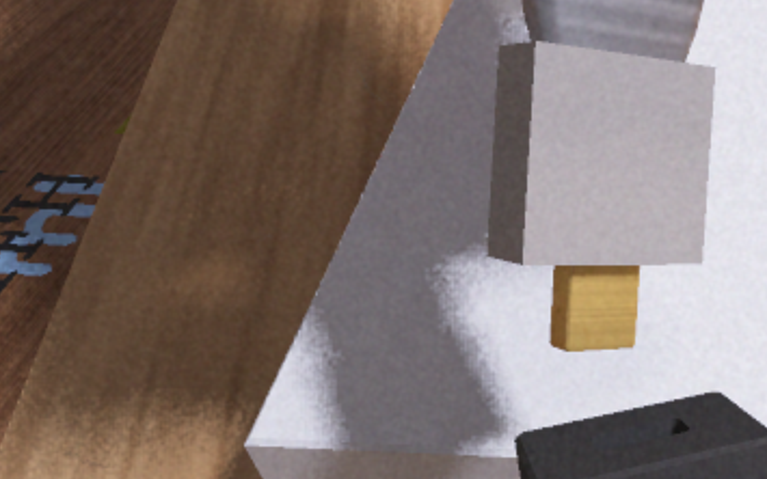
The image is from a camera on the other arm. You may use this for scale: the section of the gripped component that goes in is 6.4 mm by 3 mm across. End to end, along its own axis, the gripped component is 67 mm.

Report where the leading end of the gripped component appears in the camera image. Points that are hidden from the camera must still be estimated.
(592, 346)

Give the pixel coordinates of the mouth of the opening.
(639, 433)

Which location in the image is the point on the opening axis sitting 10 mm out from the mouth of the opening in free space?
(621, 306)

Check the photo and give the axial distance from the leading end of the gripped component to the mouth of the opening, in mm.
6.5 mm

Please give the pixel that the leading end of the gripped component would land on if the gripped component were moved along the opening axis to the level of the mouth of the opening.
(604, 426)

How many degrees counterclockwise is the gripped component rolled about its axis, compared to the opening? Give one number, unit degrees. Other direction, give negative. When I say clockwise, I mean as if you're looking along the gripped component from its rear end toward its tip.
20

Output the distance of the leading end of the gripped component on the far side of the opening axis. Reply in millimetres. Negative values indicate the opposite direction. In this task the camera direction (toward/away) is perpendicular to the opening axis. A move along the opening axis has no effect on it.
3.2

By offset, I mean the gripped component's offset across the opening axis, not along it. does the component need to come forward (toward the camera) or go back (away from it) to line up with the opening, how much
forward, 3.2 mm

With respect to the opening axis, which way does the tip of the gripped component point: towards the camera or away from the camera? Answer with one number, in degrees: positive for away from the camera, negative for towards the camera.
-2

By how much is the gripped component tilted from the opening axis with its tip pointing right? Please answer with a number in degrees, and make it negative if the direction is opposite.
-12

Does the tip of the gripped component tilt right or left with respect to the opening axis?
left

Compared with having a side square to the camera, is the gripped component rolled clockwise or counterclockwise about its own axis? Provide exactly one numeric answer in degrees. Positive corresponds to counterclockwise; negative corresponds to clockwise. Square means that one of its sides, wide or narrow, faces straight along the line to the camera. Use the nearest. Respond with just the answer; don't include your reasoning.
32
